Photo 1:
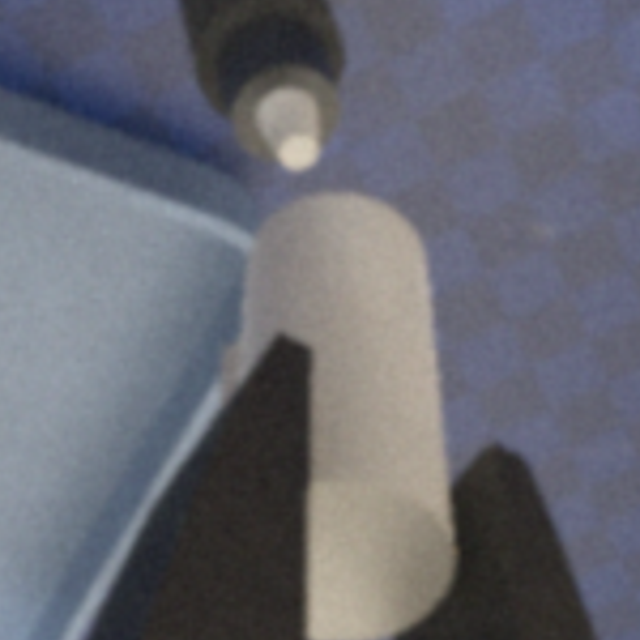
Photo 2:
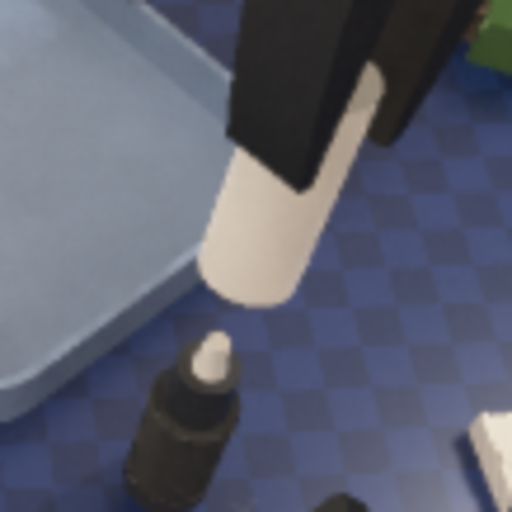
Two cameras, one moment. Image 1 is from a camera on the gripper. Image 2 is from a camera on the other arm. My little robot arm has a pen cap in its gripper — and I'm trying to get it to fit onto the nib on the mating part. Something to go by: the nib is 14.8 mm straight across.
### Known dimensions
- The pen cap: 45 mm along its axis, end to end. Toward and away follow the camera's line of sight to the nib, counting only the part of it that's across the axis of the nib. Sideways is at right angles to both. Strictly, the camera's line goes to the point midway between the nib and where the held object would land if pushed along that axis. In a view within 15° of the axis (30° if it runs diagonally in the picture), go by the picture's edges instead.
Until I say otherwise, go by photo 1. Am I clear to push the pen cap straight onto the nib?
No. Tilt the pen cap's back end 8.8° right and 3.0° away from the camera, pivoting on its leading end. Then slide it straight on.
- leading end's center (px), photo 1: (336, 268)
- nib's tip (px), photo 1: (298, 152)
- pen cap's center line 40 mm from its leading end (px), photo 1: (340, 526)
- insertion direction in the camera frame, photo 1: [-0.18, -0.67, 0.72]
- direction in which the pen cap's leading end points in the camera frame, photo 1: [-0.02, -0.67, 0.74]
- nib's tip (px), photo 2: (219, 341)
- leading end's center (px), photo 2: (247, 269)
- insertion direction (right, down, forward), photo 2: [-0.04, 0.50, 0.87]
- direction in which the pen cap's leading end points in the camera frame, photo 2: [-0.11, 0.62, 0.78]
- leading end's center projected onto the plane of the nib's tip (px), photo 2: (218, 342)
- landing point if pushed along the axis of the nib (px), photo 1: (299, 152)
